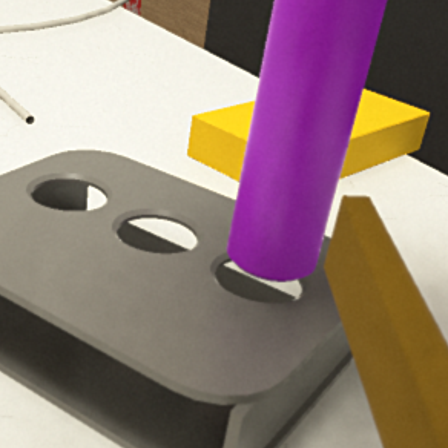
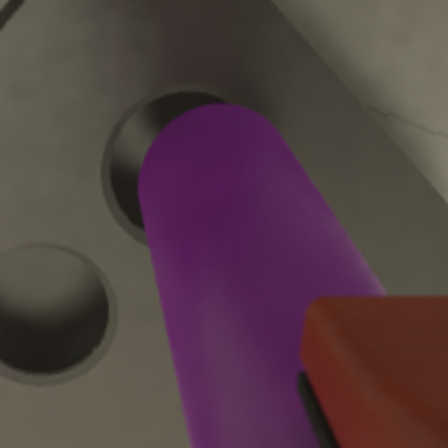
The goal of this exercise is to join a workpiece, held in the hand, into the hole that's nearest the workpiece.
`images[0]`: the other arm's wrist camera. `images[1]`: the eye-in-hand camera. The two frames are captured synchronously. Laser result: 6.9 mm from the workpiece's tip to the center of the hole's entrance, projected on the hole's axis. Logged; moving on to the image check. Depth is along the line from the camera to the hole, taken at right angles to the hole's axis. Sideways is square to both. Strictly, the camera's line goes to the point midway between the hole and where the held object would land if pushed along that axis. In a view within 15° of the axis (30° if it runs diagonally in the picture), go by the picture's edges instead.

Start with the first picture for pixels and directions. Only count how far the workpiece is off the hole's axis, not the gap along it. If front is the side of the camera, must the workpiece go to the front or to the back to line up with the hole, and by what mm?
To the back, 3.5 mm.

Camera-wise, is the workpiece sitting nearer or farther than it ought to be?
nearer

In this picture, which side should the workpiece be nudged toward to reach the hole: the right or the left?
It should be nudged toward the left.

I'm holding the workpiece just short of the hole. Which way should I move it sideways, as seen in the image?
Left.

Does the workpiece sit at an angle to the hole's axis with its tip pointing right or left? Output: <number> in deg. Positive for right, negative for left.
-1

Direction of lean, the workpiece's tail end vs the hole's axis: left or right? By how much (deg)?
1 degree right

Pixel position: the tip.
(269, 261)

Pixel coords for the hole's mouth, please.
(259, 274)

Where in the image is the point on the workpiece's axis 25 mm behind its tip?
(288, 178)

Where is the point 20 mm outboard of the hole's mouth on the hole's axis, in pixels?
(272, 211)

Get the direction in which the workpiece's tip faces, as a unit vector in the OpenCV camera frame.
[-0.11, 0.86, 0.50]

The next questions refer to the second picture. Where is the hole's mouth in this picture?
(184, 171)

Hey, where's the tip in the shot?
(213, 180)

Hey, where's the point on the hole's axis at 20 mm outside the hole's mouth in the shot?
(197, 212)

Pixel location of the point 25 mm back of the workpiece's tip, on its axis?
(235, 233)

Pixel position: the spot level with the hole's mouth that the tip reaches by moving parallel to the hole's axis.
(208, 167)

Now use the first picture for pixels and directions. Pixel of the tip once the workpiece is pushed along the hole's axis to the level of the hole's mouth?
(265, 282)

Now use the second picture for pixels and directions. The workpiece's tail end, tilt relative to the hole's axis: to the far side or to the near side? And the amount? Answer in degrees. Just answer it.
1 degree to the near side

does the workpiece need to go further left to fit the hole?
yes
